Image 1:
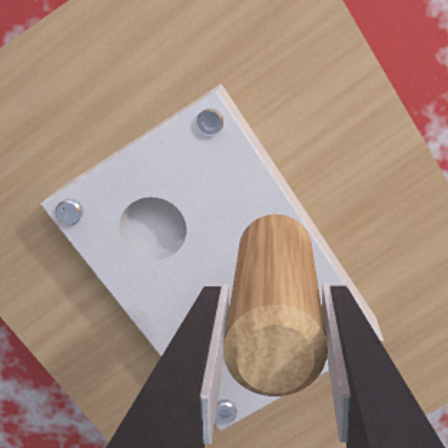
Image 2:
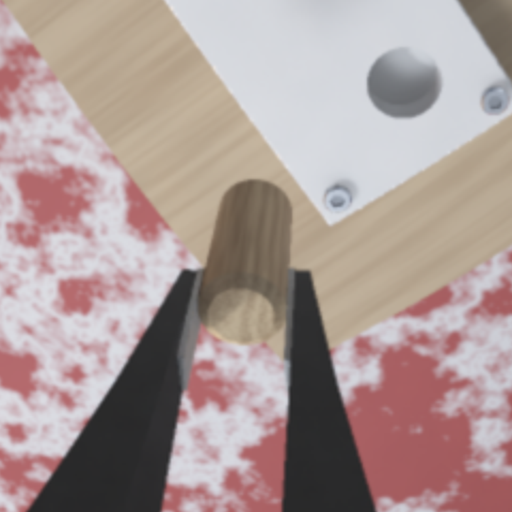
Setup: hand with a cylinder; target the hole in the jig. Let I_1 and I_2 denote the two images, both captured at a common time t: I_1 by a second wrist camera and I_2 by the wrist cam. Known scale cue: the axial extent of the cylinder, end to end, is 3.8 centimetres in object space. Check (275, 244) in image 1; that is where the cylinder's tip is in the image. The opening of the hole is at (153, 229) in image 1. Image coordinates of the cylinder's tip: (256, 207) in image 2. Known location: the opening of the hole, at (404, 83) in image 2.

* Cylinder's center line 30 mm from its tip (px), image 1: (275, 328)
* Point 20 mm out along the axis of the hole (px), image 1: (134, 261)
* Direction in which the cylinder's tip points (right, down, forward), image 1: [-0.02, -0.27, 0.96]
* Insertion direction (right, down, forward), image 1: [-0.02, -0.27, 0.96]
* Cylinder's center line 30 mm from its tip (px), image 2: (244, 289)
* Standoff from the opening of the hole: 38 mm
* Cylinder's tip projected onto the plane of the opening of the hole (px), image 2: (266, 133)
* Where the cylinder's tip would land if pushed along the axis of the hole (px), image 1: (275, 186)
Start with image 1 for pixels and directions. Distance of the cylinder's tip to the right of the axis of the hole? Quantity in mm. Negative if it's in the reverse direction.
+26
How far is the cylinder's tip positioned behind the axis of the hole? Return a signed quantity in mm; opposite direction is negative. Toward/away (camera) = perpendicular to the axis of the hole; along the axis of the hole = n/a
-20
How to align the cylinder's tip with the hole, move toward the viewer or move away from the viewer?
Away
